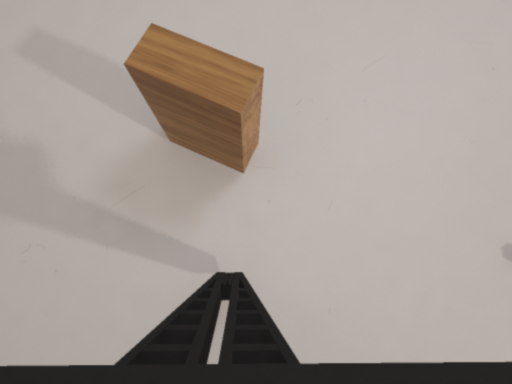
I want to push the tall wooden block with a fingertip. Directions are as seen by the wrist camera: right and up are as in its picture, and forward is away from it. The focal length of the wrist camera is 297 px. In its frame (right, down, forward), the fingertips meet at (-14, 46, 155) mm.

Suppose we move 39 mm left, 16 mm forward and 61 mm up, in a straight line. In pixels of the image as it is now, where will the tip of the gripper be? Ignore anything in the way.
(164, 165)

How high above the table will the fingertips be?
10 mm

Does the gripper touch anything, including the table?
No
